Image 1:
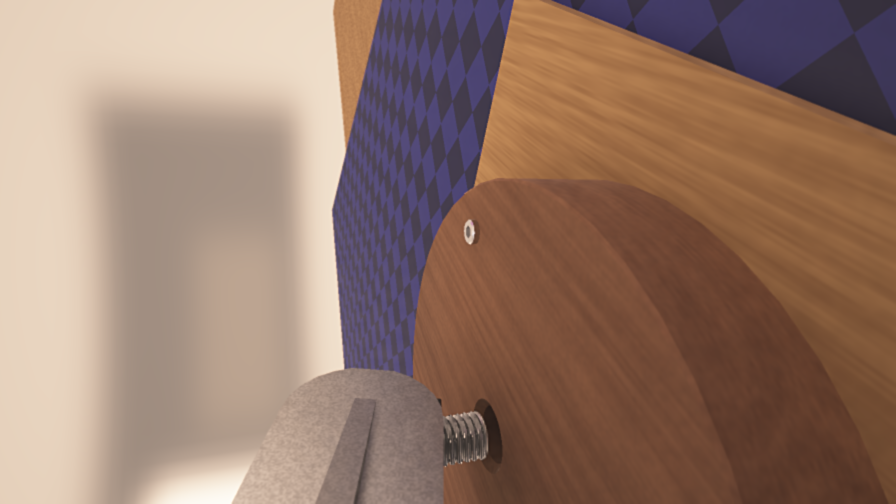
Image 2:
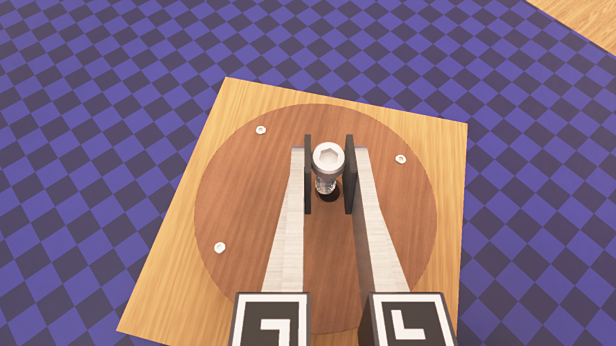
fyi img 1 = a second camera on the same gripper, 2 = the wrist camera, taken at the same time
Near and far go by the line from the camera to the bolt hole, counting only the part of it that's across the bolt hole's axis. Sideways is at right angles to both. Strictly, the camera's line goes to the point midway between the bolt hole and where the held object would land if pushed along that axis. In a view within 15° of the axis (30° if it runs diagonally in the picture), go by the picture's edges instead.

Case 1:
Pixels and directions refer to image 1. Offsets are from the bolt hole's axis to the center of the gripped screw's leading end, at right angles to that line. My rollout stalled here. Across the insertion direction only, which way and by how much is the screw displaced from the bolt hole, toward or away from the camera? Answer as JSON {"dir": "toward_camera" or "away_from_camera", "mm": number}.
{"dir": "away_from_camera", "mm": 2.6}

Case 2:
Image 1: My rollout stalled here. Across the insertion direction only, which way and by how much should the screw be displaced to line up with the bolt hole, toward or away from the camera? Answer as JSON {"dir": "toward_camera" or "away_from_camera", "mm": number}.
{"dir": "toward_camera", "mm": 2.6}

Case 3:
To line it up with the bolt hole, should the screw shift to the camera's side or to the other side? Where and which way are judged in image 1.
the camera's side
